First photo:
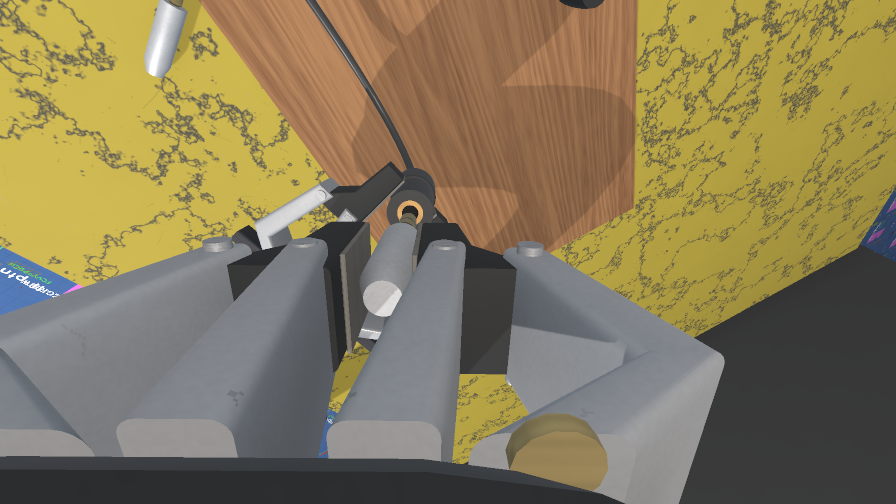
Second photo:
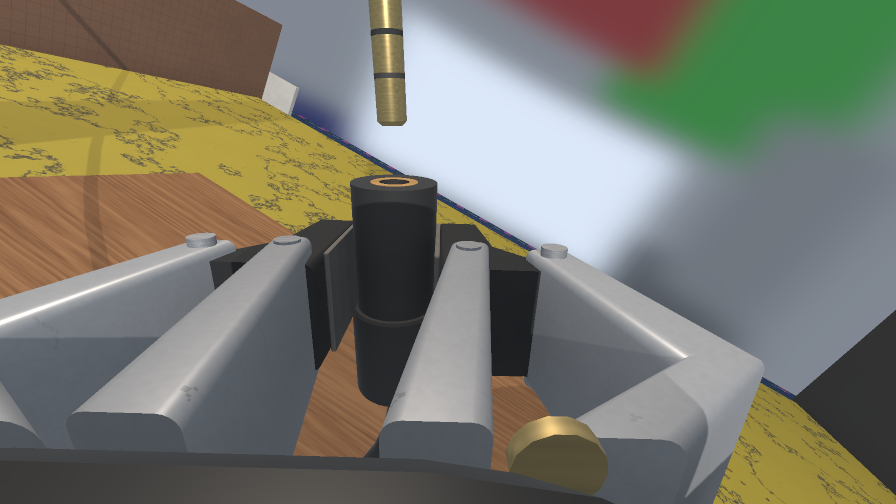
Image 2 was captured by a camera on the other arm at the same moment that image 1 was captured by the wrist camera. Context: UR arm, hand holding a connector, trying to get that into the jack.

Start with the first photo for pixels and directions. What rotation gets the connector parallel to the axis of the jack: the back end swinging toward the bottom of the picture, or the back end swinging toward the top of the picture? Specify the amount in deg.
2° down
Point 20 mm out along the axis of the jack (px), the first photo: [407, 226]
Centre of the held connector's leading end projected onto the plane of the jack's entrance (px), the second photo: [393, 181]
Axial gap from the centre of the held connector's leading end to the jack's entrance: 12.0 mm
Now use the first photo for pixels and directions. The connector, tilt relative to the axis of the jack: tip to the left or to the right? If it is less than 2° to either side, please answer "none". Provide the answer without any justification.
none
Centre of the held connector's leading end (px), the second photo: [392, 125]
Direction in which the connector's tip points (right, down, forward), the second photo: [0.01, 0.93, 0.38]
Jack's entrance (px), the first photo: [410, 213]
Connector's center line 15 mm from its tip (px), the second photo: [387, 45]
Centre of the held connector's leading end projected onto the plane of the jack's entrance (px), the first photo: [410, 212]
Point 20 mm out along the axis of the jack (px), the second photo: [392, 84]
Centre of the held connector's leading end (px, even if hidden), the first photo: [408, 220]
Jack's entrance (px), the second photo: [394, 181]
